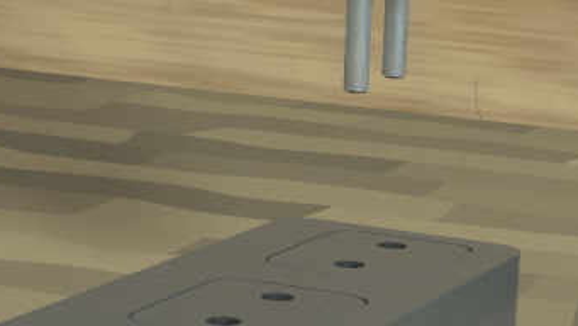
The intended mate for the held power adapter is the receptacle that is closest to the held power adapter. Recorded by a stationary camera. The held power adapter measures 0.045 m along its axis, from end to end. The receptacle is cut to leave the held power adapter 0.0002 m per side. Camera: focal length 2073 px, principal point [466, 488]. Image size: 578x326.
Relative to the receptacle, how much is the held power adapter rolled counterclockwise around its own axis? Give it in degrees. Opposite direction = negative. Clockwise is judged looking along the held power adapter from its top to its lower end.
3
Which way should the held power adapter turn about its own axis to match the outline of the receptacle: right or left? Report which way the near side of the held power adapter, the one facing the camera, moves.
Left
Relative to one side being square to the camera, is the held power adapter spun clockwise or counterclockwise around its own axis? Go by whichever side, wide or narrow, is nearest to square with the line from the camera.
Clockwise
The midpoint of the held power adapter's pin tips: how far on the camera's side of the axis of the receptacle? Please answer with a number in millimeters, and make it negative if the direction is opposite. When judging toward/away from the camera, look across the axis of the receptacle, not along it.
-1
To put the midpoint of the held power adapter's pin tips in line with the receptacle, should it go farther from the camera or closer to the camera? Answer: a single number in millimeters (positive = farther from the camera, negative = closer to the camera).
-1
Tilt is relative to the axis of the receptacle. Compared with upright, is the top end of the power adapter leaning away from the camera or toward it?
toward
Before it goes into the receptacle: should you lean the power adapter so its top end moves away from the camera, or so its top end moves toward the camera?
away
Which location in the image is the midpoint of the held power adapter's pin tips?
[375, 84]
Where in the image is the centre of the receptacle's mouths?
[371, 254]
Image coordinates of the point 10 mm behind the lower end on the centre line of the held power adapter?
[377, 26]
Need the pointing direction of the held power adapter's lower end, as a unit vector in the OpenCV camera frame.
[-0.06, 0.94, 0.35]
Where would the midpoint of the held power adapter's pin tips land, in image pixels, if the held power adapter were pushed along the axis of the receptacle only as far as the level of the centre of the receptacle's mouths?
[367, 253]
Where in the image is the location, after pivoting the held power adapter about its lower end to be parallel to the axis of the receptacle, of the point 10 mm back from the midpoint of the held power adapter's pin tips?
[377, 26]
